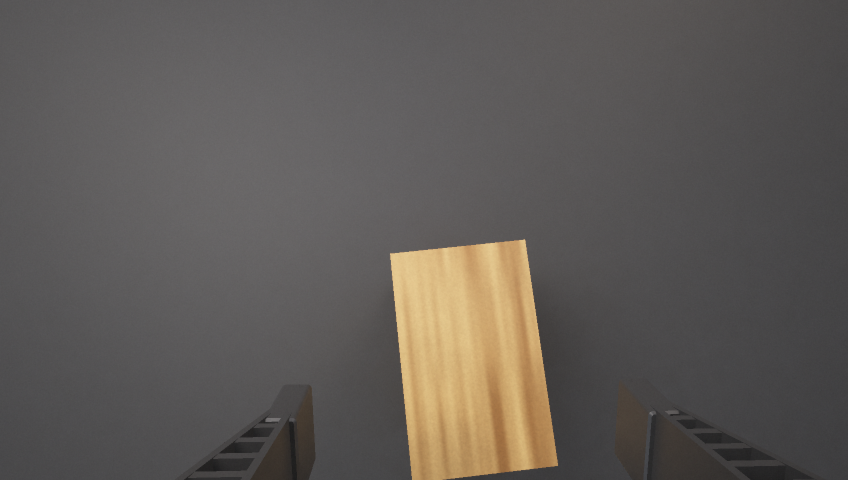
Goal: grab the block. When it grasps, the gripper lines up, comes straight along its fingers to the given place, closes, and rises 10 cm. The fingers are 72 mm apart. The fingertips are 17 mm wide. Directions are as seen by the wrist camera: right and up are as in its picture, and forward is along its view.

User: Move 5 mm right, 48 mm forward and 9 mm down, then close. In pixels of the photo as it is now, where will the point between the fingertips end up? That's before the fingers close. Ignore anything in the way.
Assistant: [466, 394]

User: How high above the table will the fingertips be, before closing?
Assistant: 49 mm

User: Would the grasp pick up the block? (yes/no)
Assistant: yes

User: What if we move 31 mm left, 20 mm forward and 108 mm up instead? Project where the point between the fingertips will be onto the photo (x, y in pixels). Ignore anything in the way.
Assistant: [349, 8]

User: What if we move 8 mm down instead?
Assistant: [465, 451]

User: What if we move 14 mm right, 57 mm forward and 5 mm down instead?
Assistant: [490, 373]

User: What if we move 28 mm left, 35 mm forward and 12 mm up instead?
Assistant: [365, 339]

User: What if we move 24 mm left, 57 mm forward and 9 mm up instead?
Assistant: [385, 335]

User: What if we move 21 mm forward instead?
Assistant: [459, 391]

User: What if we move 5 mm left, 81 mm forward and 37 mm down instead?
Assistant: [435, 437]

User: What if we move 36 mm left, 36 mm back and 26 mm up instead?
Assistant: [265, 342]
